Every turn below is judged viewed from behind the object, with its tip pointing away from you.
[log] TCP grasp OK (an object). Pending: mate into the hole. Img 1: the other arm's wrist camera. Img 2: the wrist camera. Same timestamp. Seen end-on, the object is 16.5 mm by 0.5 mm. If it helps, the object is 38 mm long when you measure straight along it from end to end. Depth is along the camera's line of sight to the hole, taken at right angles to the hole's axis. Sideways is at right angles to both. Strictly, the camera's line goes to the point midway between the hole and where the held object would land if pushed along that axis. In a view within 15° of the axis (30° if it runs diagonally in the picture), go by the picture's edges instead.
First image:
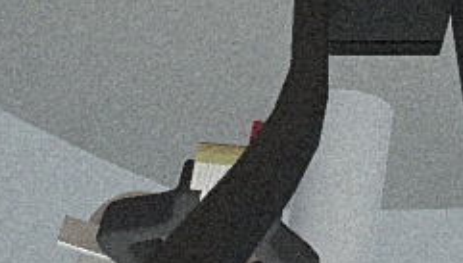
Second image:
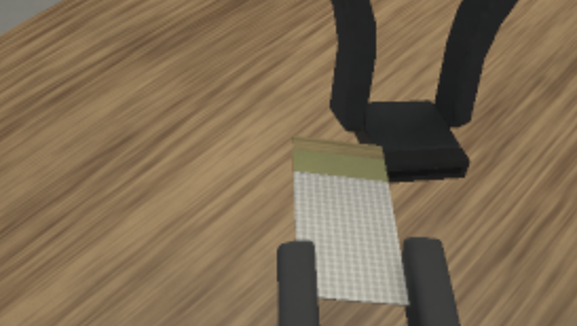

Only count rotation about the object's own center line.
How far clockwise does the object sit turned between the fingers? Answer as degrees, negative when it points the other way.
10
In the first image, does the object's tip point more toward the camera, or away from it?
toward
